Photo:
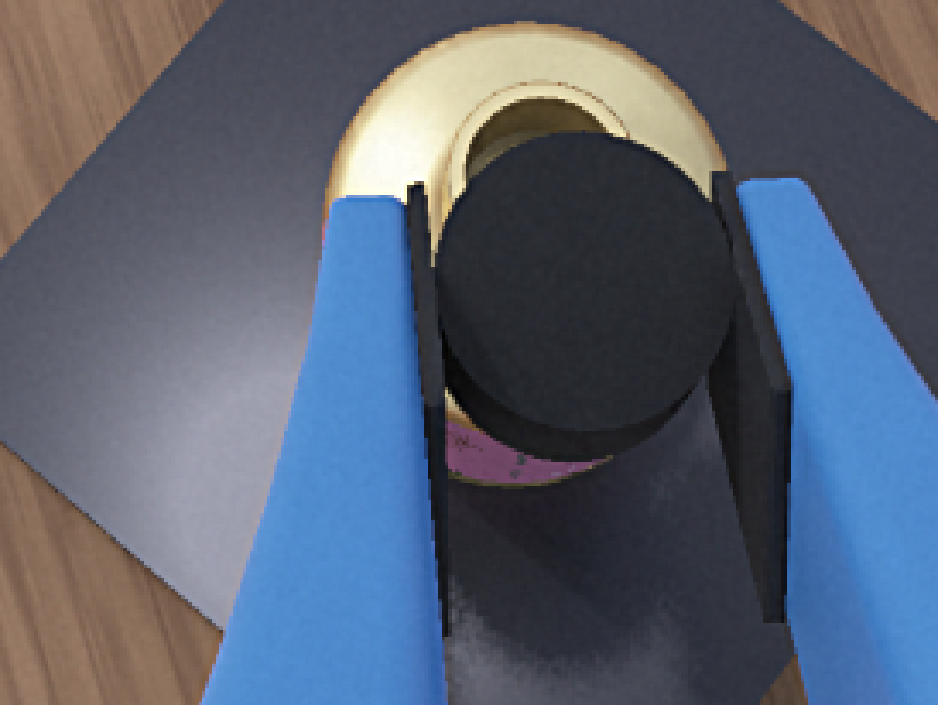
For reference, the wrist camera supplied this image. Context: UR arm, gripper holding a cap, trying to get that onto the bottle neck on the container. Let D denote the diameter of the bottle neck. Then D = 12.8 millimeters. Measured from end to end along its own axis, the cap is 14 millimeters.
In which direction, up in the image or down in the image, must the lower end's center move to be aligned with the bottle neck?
up
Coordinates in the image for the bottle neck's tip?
(543, 174)
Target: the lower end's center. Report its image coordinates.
(567, 321)
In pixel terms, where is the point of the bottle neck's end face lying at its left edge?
(446, 174)
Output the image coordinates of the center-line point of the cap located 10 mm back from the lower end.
(578, 292)
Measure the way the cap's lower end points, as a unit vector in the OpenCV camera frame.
[-0.01, 0.34, 0.94]
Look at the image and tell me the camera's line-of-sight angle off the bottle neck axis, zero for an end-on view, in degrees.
13
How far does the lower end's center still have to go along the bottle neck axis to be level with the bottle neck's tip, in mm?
Hard to tell when looking along the axis: roughly 0 to 17 mm. A side view would help.
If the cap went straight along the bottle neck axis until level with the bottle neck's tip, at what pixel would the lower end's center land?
(556, 349)
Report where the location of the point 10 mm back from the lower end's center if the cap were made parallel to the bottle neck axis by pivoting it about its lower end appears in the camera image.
(578, 292)
